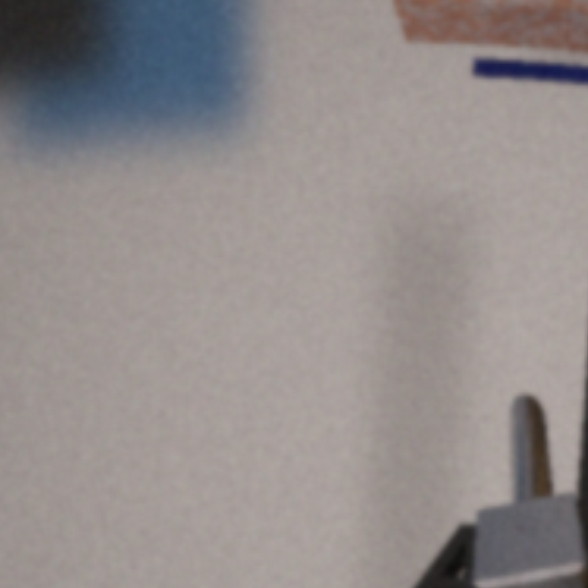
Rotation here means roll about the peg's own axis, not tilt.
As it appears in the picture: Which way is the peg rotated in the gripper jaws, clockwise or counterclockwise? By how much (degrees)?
12 degrees counterclockwise
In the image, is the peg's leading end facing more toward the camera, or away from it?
Away
